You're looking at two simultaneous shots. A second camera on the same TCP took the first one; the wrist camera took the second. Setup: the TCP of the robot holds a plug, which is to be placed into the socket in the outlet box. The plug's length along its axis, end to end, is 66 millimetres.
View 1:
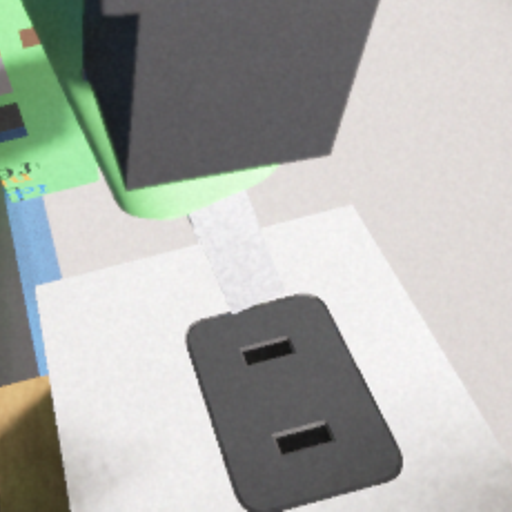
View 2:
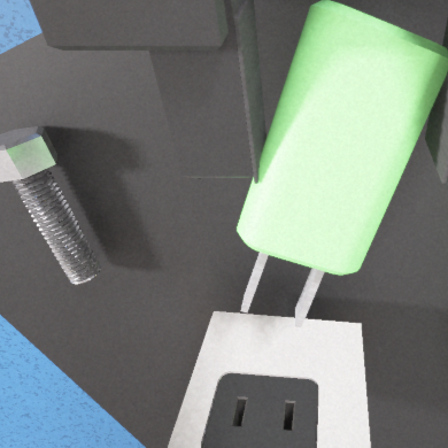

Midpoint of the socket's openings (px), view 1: (284, 392)
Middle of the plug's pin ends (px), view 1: (238, 264)
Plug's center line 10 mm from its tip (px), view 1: (210, 198)
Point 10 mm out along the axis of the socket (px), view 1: (283, 353)
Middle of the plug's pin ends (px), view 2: (271, 311)
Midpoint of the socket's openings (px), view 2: (264, 413)
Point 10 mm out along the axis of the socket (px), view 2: (265, 388)
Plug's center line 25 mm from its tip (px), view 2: (307, 218)
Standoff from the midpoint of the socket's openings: 31.0 mm
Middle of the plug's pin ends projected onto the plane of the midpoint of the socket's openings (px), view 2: (268, 394)
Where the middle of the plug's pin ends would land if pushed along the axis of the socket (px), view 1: (248, 400)

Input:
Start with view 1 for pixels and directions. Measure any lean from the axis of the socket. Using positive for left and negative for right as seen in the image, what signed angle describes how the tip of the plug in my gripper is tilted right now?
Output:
-15°

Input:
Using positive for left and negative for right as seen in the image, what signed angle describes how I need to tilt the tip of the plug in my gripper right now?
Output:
15°

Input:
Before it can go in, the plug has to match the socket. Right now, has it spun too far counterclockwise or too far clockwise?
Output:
counterclockwise

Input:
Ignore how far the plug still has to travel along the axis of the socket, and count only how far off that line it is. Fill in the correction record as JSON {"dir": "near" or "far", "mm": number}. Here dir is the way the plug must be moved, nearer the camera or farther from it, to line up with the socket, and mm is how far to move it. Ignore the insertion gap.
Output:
{"dir": "far", "mm": 1.4}

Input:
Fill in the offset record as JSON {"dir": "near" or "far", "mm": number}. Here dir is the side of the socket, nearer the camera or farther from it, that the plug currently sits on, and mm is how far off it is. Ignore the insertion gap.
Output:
{"dir": "near", "mm": 1.4}

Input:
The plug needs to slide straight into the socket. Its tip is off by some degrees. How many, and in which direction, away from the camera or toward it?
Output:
11 degrees, toward the camera.

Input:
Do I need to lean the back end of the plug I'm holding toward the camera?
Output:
Yes.
